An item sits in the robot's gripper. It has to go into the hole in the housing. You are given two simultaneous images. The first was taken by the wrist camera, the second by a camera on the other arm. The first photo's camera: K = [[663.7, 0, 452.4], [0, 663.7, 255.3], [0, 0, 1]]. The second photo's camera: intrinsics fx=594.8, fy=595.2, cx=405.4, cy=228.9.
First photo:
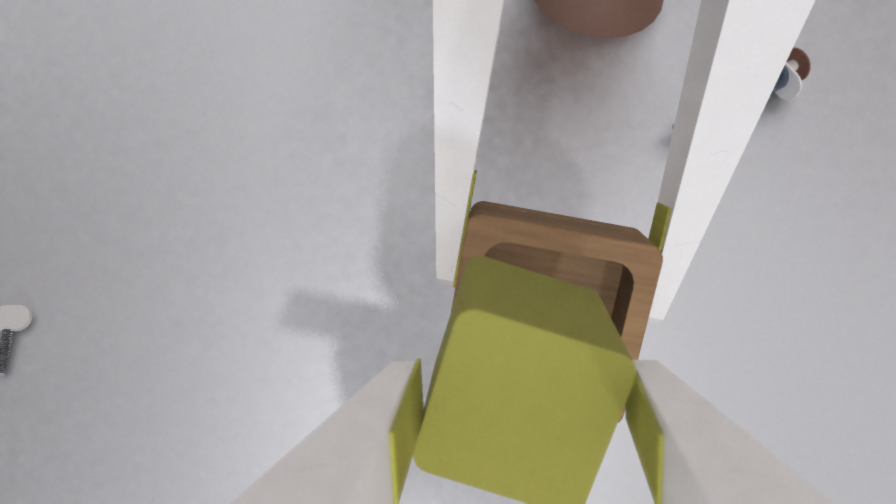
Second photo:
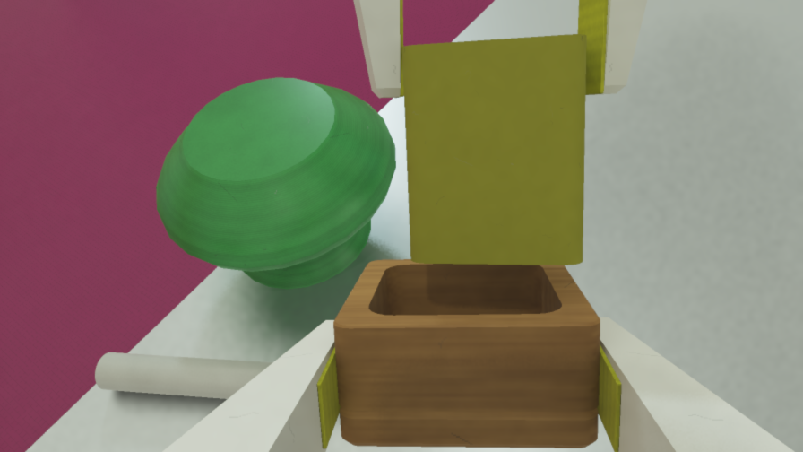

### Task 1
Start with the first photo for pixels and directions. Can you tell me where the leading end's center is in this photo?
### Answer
(516,336)

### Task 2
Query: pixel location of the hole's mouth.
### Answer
(547,323)

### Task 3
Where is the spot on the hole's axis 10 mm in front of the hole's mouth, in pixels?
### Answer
(550,338)

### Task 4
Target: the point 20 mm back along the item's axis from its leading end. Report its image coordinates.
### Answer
(518,371)

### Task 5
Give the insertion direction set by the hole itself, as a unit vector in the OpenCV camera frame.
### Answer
[0.07, -0.23, 0.97]

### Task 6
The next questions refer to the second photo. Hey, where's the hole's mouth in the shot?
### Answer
(463,285)

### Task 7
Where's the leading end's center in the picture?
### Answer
(498,244)

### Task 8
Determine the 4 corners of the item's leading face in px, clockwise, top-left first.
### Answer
(435,229), (573,229), (584,265), (407,263)

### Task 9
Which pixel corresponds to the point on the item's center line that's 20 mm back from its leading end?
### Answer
(497,148)

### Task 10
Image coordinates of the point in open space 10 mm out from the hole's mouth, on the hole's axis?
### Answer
(462,238)

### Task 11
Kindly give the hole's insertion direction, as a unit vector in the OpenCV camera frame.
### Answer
[0.04, 0.98, 0.20]

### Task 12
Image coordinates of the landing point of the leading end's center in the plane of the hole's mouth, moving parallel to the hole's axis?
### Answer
(498,282)

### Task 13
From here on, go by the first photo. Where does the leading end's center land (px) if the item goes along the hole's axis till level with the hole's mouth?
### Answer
(515,325)

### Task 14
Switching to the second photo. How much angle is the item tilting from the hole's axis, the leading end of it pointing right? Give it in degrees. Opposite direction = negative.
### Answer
0

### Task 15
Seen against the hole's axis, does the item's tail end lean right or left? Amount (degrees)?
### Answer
0 degrees

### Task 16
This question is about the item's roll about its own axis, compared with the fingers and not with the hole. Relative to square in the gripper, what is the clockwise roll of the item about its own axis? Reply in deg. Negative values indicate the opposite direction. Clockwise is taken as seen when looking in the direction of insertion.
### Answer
19

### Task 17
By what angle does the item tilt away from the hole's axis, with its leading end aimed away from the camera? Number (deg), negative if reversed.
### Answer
0

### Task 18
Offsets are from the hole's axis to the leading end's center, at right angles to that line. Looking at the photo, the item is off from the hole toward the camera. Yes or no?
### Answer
No

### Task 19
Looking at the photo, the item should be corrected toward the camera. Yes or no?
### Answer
Yes

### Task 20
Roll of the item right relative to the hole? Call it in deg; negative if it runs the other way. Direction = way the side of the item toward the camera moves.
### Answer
-7
